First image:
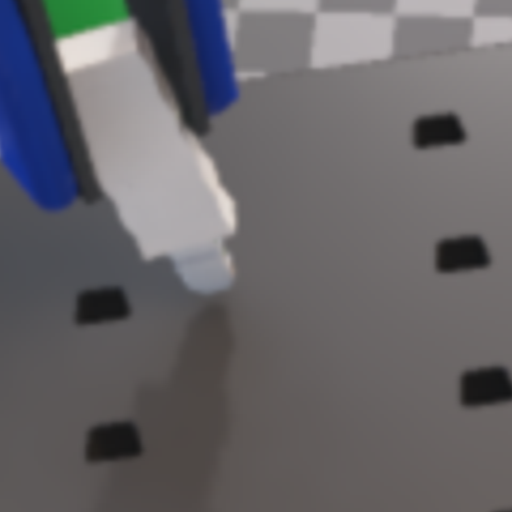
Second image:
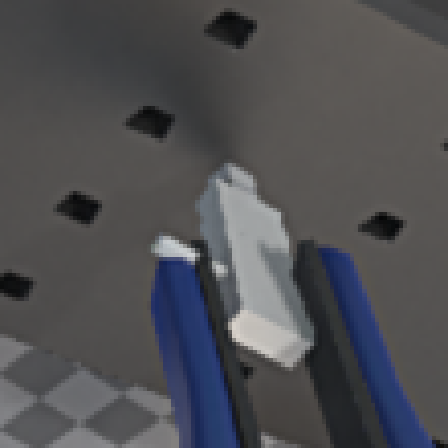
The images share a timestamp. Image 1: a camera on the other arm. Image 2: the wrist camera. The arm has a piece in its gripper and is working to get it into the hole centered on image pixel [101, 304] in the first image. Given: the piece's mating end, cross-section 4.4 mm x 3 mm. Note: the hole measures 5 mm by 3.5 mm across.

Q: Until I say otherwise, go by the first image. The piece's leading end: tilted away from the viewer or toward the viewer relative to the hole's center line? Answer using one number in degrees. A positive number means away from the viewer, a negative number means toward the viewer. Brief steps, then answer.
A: If it were straight, the piece would be seen about 33° from end-on
It's seen about 41° from end-on
Its rear end leans 41 - 33 = 8° away from the viewer, so its leading end points toward the viewer
Answer: -8
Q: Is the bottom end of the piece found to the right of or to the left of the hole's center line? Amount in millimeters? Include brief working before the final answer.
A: Leading end at (217, 283), hole at (101, 304)
Gap along the axis ≈ 1.6 mm
Pushed straight in, it lands at (219, 293)
Its miss has a component of 117.3 px to the right
Scale that way ≈ 11.3 px/mm
Offset = 117.3 / 11.3 = 10.4 mm
Answer: Right, 10.4 mm
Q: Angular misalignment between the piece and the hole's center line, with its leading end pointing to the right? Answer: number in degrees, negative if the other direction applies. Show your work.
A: Leading end at (217, 283)
30 mm back along its center line: (92, 55)
If it were straight, that would be at (169, 72)
The difference has a component of 69.5 px to the left
At about 13.26 px/mm, that's 69.5 / 13.26 = 5.2 mm
Its rear end leans asin(5.2 / 30) = 10° that way, so its leading end points to the right
Answer: 10
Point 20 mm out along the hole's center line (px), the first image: (58, 174)
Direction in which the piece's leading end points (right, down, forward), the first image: [0.23, 0.54, 0.81]
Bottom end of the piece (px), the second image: (230, 171)
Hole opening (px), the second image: (152, 122)
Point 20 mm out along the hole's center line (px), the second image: (185, 251)
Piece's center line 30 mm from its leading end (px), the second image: (266, 333)
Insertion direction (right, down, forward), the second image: [-0.03, -0.65, 0.76]
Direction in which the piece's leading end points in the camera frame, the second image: [0.09, -0.49, 0.87]
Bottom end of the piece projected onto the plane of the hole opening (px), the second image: (227, 161)
